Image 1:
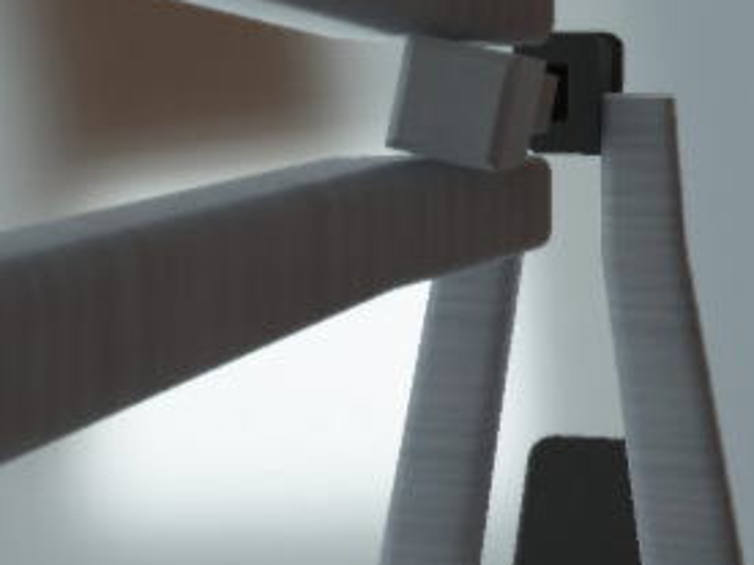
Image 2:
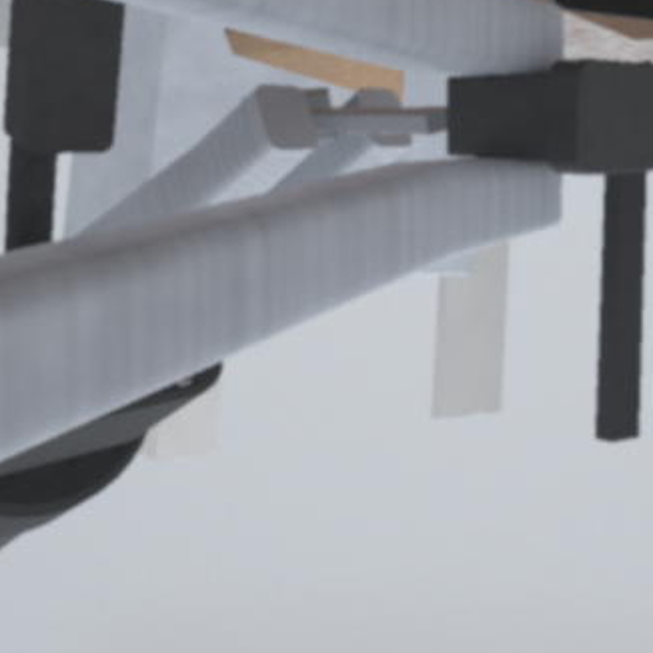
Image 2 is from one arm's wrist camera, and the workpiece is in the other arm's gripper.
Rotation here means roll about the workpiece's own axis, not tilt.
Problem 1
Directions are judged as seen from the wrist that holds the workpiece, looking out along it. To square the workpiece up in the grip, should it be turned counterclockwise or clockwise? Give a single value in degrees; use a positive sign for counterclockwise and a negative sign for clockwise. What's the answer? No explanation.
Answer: 11
